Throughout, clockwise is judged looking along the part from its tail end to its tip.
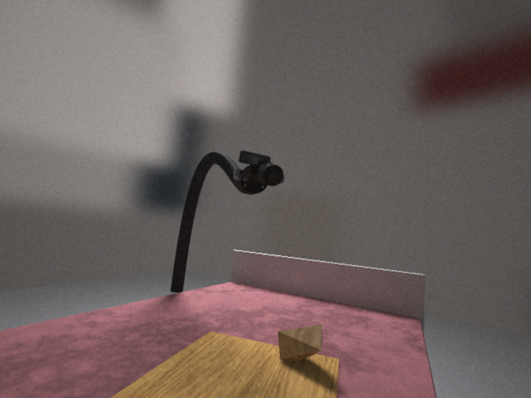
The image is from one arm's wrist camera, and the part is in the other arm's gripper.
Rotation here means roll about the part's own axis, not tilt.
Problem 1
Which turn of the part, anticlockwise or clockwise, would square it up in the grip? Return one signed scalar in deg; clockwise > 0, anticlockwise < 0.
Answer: 31
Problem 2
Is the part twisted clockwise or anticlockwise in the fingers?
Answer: anticlockwise
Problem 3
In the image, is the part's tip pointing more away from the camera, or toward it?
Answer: toward
